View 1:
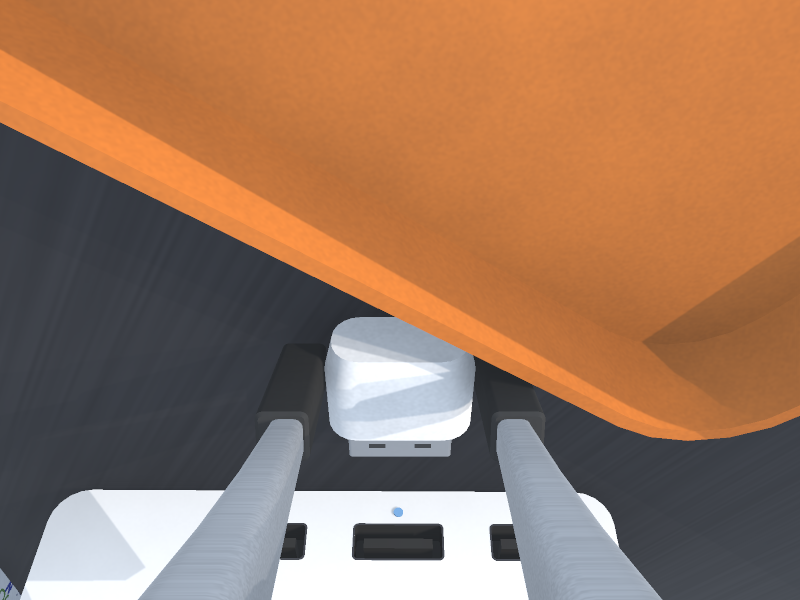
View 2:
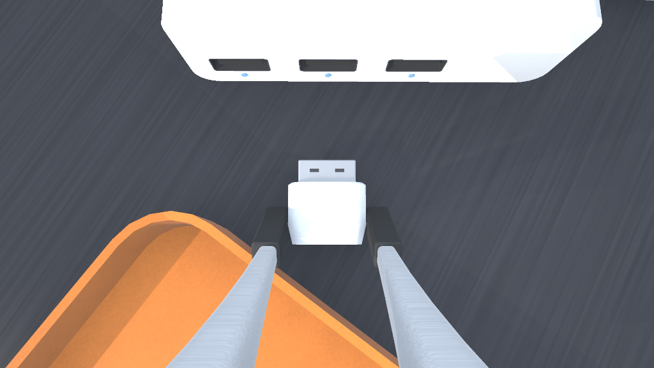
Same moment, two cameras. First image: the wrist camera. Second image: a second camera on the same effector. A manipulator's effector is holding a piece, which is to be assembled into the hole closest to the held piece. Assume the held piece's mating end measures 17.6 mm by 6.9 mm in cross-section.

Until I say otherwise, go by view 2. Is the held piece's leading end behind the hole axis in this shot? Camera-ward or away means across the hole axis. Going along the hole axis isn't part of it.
Yes

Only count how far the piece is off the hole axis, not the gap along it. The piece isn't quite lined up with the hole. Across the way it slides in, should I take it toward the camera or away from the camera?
toward

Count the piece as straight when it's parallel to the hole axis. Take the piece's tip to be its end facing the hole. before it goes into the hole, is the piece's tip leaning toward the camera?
yes

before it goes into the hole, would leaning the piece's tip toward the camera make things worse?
yes
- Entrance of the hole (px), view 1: (398, 541)
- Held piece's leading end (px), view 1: (399, 441)
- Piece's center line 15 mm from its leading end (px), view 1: (400, 385)
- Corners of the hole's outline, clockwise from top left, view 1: (355, 525), (441, 525), (442, 558), (353, 558)
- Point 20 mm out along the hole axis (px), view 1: (398, 492)
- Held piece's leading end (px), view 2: (326, 161)
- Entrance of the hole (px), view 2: (328, 65)
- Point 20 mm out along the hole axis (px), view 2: (327, 124)
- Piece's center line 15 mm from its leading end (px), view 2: (326, 209)
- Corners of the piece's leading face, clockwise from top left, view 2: (298, 159), (355, 159), (354, 163), (299, 163)
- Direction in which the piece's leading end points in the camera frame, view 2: [0.00, -0.99, 0.11]
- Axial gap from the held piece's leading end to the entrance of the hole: 31 mm
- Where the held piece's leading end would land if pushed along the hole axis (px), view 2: (327, 71)
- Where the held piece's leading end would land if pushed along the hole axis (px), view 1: (399, 523)

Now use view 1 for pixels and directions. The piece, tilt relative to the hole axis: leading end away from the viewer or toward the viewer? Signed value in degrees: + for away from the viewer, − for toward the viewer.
-4.6
